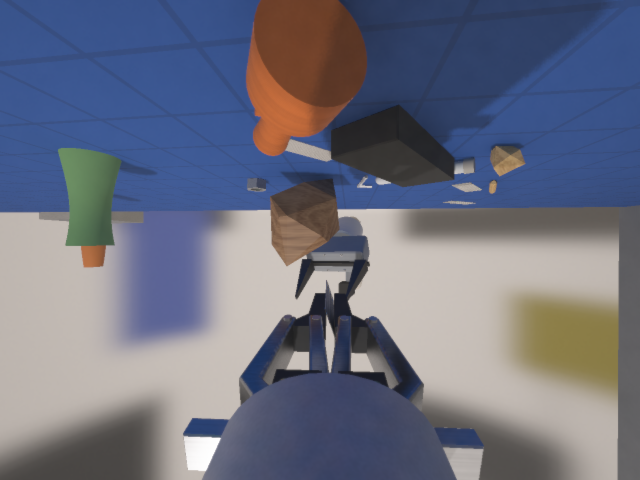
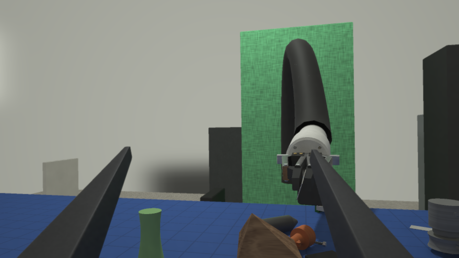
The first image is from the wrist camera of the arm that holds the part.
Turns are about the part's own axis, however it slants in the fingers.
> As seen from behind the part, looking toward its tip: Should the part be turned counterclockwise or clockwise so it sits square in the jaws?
clockwise
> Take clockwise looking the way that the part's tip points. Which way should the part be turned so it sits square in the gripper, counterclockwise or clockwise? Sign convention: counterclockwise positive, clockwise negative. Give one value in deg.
-18
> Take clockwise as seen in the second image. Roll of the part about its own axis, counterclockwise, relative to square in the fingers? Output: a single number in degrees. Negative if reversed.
-18
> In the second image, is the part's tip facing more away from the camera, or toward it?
toward
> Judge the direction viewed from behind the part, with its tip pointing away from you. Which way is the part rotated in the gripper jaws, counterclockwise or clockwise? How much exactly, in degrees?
18° counterclockwise
